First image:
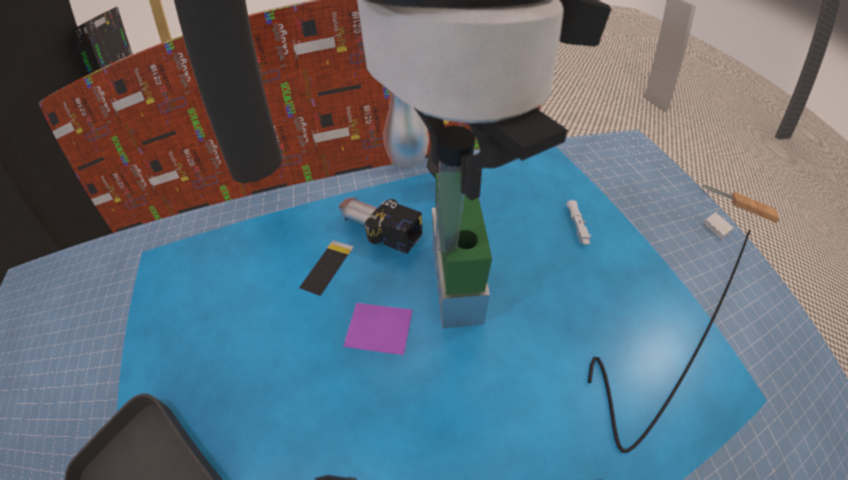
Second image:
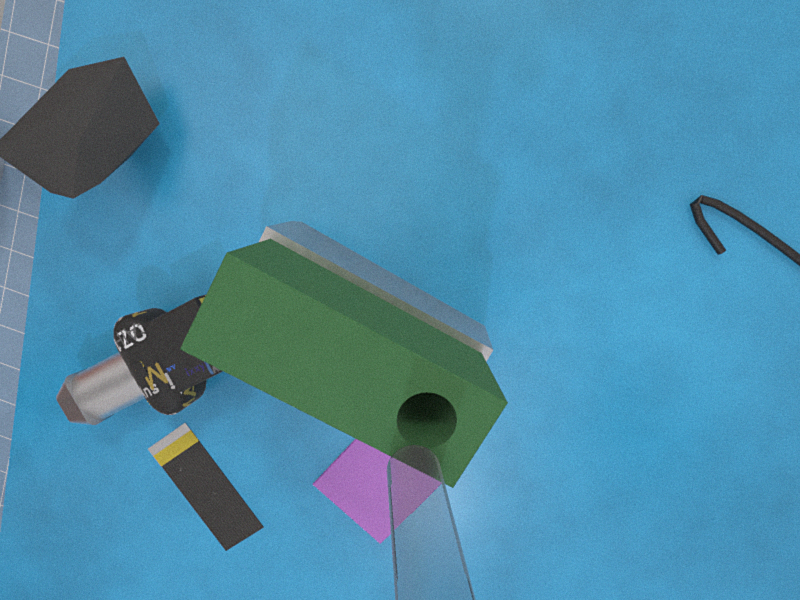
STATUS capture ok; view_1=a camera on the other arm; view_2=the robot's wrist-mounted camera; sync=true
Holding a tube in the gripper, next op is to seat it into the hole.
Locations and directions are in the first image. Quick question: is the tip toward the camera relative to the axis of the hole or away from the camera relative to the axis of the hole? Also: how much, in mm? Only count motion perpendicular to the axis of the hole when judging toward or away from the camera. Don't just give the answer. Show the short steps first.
The first image: tip at (446, 244), hole at (466, 239)
The second image: tip at (413, 467), hole at (426, 420)
Let g be the gap along the axis, d the offset away from the first image's camera, and s the offset to the right in the first image
s ≈ -11.8 mm
In the first image it looks -4.4 mm out along the axis: 0.61 g + 0.79 d + 0.03 s = -4.4
In the second image it looks 11.1 mm out along the axis: 0.43 g - 0.65 d - 0.62 s = 11.1
Solving: g = 0.5 mm, d = -5.5 mm
Answer: Toward, 5.5 mm
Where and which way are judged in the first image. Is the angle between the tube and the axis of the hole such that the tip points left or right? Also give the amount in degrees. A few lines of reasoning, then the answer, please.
Tip at (446, 244)
50 mm back along its center line: (451, 189)
If it were straight, that would be at (448, 185)
The difference has a component of 3.7 px right
At about 2.0 px/mm, that's 3.7 / 2.0 = 1.8 mm
Its tail end leans asin(1.8 / 50) = 2° that way, so its tip points left
Answer: Left, 2°
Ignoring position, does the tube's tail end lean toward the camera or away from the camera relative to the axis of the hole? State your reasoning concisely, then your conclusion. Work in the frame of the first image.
If it were straight, the tube would be seen about 36° from end-on
It's seen about 33° from end-on
Its tail end leans 36 - 33 = 3° toward the camera, so its tip points away from the camera
Answer: Toward
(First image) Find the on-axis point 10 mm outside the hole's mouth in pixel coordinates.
(467, 229)
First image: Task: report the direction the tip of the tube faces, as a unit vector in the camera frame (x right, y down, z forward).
[0.00, 0.56, 0.83]
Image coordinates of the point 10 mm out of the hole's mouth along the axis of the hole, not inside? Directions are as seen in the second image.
(429, 439)
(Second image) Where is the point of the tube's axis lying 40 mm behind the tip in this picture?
(433, 589)
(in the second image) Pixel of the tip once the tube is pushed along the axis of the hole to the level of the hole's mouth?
(413, 466)
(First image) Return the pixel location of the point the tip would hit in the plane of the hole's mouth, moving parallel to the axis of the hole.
(446, 245)
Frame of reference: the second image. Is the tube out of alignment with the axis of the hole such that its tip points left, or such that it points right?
Left
